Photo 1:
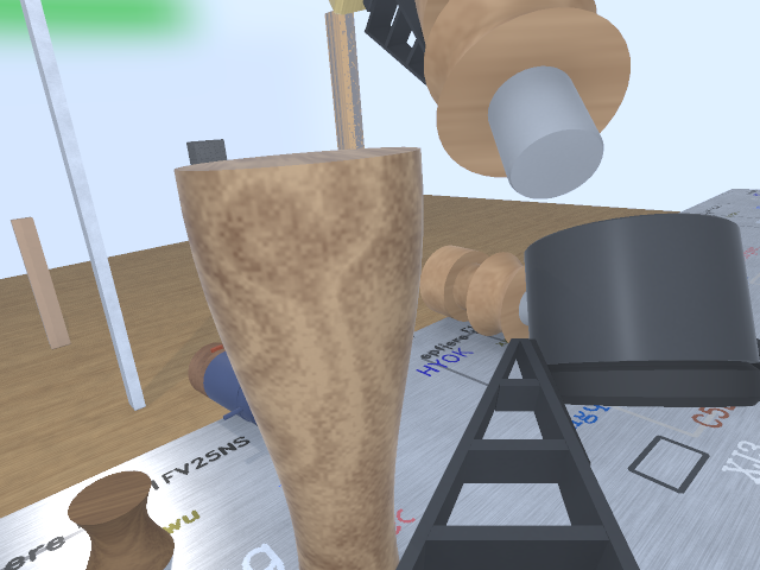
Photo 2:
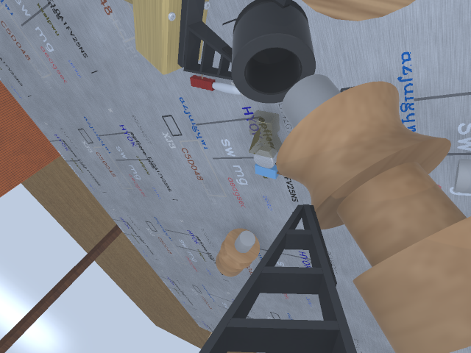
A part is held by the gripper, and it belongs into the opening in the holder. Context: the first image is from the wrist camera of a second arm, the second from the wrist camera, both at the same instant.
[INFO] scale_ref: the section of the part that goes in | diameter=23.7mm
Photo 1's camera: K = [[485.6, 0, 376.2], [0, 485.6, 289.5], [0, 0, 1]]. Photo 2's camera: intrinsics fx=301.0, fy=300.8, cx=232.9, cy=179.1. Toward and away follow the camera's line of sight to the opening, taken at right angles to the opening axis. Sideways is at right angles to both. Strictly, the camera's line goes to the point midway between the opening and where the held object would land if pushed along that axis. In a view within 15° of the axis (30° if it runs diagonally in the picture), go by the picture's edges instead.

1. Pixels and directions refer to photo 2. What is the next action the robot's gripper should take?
Swing the part's tail end 23.0° left and 6.0° closer to the camera, pivoting on its tip. Shift the part 1.36 cm left and 0.36 cm farther from the camera. Then push it straight in.
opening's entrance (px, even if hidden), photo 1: x=622, y=245
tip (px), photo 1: x=556, y=166
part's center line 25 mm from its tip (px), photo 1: x=530, y=106
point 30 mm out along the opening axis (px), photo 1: x=609, y=120
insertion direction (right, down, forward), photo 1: [0.00, 0.98, -0.19]
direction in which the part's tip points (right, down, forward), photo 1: [0.08, 0.82, -0.56]
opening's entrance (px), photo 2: x=272, y=72
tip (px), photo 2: x=305, y=96
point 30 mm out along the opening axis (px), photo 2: x=275, y=117
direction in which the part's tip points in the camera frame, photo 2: [-0.38, -0.79, 0.49]
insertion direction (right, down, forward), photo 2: [0.03, -0.85, 0.53]
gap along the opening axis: 2.36 cm
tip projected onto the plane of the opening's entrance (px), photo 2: x=300, y=61
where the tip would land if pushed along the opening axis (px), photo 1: x=562, y=257
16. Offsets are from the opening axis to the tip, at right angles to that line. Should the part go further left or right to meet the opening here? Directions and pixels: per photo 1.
right
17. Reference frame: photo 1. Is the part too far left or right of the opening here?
left
